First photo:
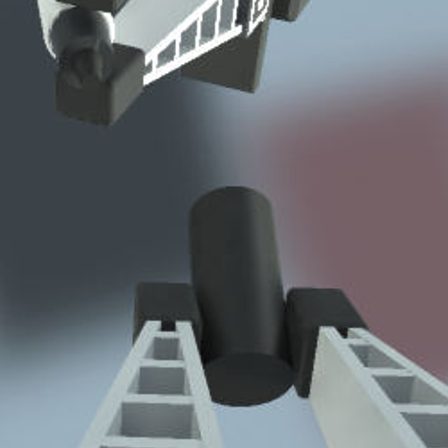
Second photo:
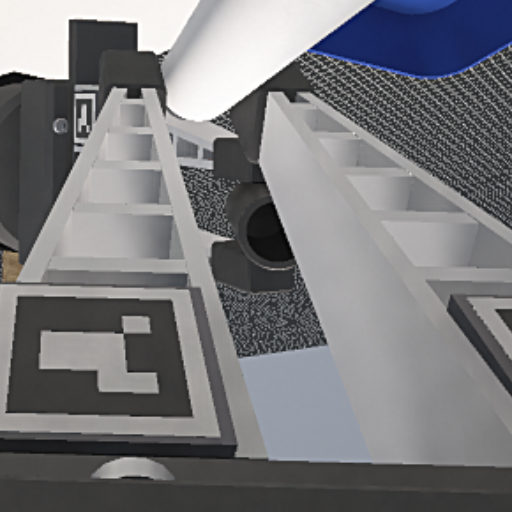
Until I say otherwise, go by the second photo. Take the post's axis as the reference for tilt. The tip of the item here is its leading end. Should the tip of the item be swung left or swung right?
It should be swung right.
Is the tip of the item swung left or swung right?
It's swung left.
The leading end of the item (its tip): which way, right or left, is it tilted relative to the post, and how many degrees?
Left, 8°
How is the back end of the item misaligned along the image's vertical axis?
Tilted up
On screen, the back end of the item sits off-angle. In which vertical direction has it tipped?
Up
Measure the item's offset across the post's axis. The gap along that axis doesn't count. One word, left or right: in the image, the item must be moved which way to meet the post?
left
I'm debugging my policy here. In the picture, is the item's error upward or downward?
Downward
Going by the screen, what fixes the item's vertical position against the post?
Bring it higher
